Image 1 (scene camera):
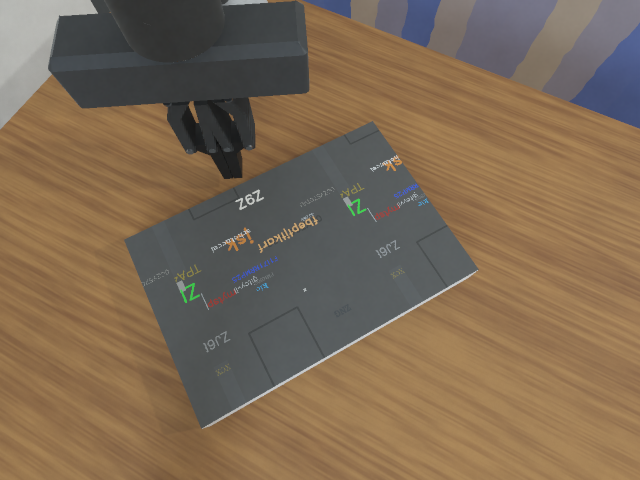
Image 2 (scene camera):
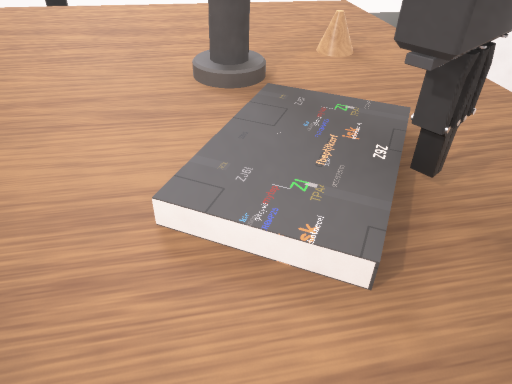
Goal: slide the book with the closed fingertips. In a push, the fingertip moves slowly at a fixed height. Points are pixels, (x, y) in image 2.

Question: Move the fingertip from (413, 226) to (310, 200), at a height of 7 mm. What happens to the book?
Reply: It slides, and turns clockwise by about 20° (seen from above).
